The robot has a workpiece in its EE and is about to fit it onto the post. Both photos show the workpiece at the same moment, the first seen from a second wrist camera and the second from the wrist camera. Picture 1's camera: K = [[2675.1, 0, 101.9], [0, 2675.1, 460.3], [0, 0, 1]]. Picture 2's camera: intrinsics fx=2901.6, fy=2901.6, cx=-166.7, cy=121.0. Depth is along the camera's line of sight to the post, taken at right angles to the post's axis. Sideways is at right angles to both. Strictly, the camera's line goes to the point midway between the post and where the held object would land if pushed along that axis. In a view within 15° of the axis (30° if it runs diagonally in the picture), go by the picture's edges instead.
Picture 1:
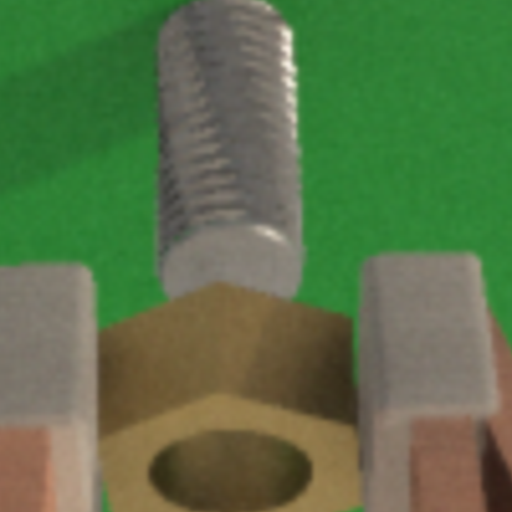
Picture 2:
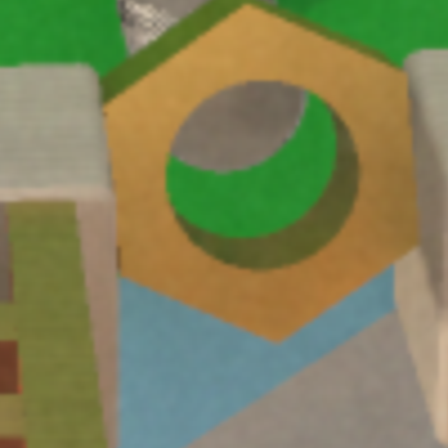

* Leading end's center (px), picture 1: [229, 361]
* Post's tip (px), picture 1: [230, 276]
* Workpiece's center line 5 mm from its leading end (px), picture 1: [230, 426]
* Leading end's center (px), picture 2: [243, 147]
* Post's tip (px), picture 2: [225, 95]
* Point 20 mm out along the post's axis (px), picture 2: [263, 204]
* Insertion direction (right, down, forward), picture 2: [0.03, -0.29, 0.96]
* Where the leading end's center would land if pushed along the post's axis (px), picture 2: [228, 106]
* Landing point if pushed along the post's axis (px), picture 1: [227, 269]
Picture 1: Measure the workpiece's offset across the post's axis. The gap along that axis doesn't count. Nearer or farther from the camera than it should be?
nearer
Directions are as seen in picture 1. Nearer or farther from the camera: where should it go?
farther
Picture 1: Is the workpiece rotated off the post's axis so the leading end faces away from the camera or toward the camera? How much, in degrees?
7 deg toward
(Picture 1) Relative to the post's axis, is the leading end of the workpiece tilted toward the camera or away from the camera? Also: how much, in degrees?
7 deg toward
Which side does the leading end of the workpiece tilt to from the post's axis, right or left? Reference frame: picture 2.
Left
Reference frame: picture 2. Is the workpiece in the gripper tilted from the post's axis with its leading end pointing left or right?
Left
